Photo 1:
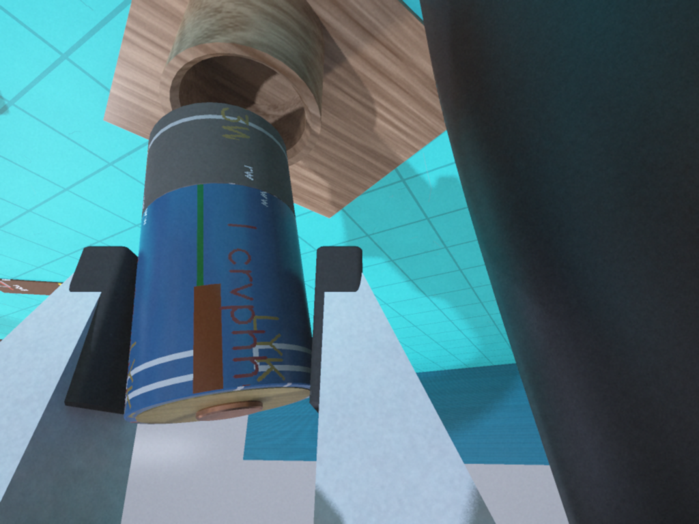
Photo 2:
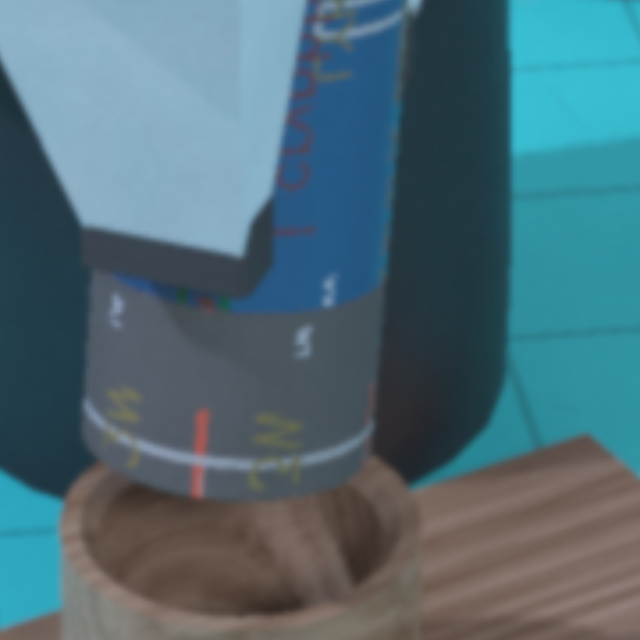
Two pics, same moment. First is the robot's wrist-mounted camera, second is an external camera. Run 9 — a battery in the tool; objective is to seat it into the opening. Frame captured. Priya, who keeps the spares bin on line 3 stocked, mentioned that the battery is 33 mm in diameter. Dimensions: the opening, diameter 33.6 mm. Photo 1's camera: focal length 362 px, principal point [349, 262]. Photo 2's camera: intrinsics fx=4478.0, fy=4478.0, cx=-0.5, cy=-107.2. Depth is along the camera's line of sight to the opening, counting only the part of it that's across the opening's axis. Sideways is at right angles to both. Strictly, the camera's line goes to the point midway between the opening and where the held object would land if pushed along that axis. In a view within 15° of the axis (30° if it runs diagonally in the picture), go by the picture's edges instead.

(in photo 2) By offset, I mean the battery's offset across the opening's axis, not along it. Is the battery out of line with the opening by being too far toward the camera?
Yes
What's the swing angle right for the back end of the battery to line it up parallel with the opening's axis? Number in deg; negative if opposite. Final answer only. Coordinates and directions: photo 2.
-4
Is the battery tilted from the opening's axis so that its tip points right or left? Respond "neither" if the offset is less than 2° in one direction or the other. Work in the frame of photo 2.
Left
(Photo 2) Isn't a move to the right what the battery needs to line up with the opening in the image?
Yes
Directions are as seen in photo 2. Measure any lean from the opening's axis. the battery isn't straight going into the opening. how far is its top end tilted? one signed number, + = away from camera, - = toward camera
+9°
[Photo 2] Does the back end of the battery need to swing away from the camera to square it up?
No
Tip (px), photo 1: [221, 156]
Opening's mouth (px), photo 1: [243, 118]
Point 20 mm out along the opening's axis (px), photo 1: [233, 175]
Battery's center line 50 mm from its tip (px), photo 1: [228, 347]
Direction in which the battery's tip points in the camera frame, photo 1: [-0.18, -0.88, 0.44]
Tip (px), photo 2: [226, 441]
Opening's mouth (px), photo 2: [240, 522]
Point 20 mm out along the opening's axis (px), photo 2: [238, 377]
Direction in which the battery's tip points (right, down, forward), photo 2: [-0.05, 0.95, 0.30]
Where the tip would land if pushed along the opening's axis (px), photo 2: [227, 540]
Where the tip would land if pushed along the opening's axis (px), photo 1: [229, 118]
